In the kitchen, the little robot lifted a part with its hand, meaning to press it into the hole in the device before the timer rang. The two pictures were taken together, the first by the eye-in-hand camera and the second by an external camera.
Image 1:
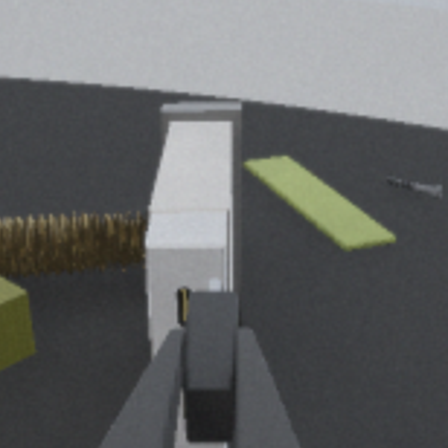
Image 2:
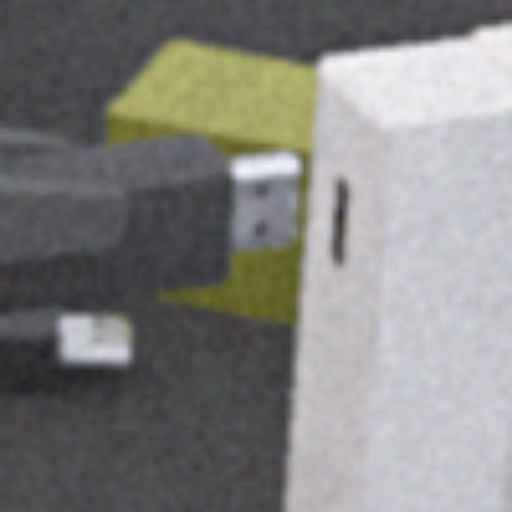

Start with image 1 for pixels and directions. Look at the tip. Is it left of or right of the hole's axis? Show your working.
Tip at (214, 299), hole at (184, 307)
Gap along the axis ≈ 7.8 mm
Pushed straight in, it lands at (215, 278)
Its miss has a component of 28.5 px right
Scale that way ≈ 5.56 px/mm
Offset = 28.5 / 5.56 = 5.1 mm
Final answer: right
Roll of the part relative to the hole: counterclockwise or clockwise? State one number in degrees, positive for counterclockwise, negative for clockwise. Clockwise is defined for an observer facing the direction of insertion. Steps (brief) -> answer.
Across its tip, its midline runs from (207, 299) to (222, 299)
Matched to the hole, that would run from (207, 299) to (222, 299)
So it's rolled about 0°
Final answer: 0
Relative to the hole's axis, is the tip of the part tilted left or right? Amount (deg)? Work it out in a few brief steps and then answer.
Tip at (214, 299)
30 mm back along its center line: (209, 402)
If it were straight, that would be at (209, 402)
The difference has a component of 0.0 px left
At about 7.1 px/mm, that's 0.0 / 7.1 = 0.0 mm
Its tail end leans asin(0.0 / 30) = 0° that way
Final answer: 0°
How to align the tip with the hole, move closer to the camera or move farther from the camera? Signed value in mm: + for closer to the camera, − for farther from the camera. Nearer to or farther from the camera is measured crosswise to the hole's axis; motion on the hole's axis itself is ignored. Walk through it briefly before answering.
Image 1: tip at (214, 299), hole at (184, 307)
Image 2: tip at (291, 198), hole at (340, 223)
Let g be the gap along the axis, d the offset away from image 1's camera, and s the offset to the right in image 1
s ≈ 5.1 mm
In image 1 it looks -2.0 mm out along the axis: 0.5 g + 0.87 d - 0.03 s = -2.0
In image 2 it looks 3.8 mm out along the axis: 0.91 g + 0.23 d - 0.34 s = 3.8
Solving: g = 7.7 mm, d = -6.6 mm
Final answer: -6.6
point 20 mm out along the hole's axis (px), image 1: (178, 368)
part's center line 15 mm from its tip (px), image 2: (129, 219)
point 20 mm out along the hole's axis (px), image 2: (128, 251)
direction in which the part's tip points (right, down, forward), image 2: [0.94, -0.12, 0.32]
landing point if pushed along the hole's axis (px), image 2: (373, 187)
